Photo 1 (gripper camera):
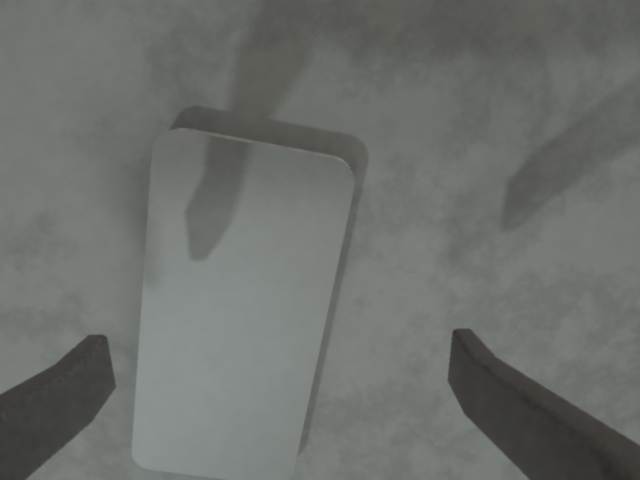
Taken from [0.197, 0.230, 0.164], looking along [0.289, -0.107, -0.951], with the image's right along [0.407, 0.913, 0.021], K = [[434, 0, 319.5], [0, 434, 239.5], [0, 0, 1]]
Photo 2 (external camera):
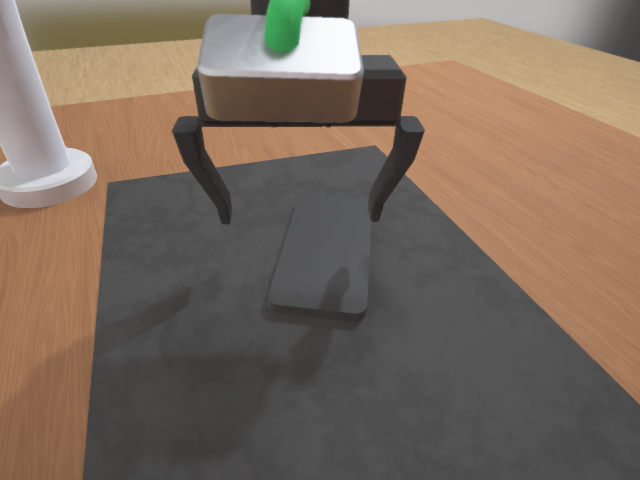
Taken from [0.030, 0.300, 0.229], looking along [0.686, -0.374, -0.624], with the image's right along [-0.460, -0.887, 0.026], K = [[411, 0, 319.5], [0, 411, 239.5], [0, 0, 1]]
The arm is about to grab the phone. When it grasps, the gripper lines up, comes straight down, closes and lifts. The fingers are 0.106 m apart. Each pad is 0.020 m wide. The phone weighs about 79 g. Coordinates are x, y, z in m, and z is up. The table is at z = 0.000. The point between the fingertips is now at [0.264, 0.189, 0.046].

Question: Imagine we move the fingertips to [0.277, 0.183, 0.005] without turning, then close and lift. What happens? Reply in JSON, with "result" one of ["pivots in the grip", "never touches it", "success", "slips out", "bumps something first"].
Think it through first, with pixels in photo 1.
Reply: Open fingertips: [158, 334] and [415, 330]
Their height above the table: 0.005 m
Way in: a finger hits the phone at [149, 316].
Answer: {"result": "bumps something first"}
